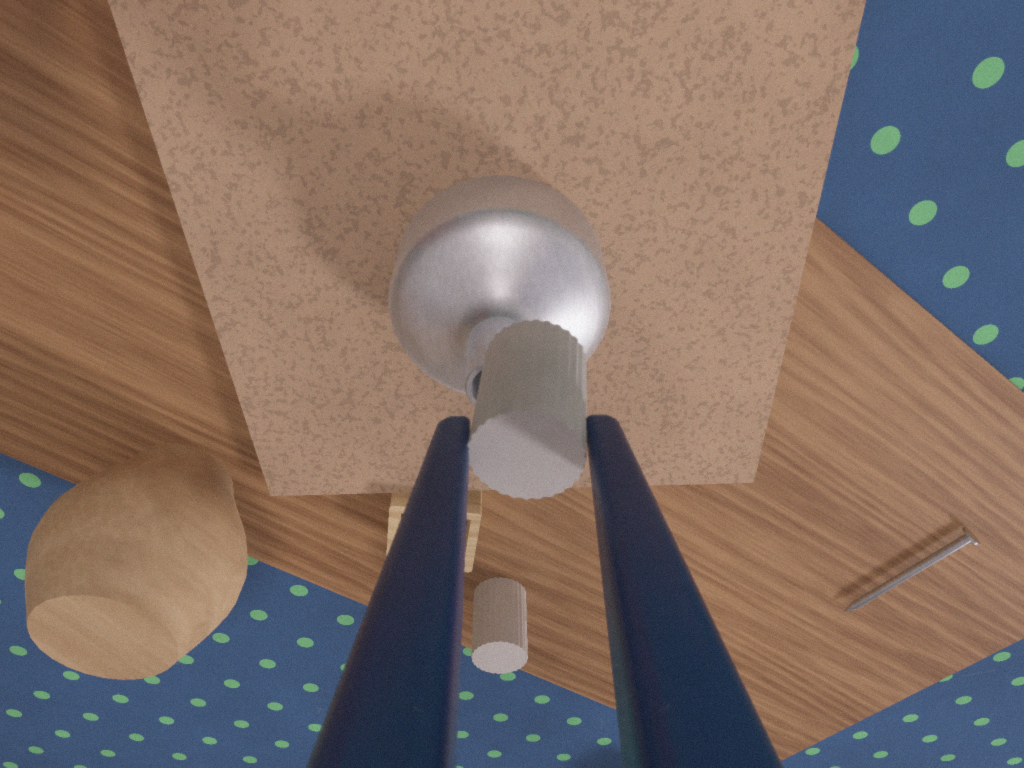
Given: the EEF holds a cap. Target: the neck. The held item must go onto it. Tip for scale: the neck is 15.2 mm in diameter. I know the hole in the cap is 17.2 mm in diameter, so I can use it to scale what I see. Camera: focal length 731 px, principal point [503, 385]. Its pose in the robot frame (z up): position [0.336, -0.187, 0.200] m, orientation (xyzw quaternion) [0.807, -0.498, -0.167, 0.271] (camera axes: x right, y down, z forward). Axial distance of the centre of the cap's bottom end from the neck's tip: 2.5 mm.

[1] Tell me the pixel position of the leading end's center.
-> [535, 362]
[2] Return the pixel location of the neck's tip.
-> [498, 388]
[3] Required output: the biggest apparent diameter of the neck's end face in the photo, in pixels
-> 68 px
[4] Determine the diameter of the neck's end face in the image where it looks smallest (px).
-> 54 px
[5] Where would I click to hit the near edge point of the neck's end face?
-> [497, 360]
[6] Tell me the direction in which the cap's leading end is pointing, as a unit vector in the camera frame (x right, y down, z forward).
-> [0.09, -0.60, 0.79]
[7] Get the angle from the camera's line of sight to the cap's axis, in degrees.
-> 36°
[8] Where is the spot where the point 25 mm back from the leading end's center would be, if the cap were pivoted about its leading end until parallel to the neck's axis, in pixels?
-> [540, 440]
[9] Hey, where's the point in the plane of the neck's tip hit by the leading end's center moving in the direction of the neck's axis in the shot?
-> [535, 355]
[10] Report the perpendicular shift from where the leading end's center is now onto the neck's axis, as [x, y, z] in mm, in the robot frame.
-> [-11.4, 3.1, 0.0]
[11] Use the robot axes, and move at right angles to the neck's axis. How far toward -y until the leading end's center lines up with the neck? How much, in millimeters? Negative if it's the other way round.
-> -3.1
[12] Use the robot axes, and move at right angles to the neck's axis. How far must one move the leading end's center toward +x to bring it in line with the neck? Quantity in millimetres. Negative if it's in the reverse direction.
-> -11.4
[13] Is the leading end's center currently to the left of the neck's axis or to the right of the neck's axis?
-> right
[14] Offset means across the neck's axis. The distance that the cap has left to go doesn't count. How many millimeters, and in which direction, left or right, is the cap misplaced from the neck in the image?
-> 8.2 mm, right
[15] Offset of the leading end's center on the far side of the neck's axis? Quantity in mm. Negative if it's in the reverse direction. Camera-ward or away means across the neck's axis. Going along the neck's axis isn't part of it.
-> -8.6
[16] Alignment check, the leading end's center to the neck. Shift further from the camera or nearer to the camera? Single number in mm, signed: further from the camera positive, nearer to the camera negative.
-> 8.6
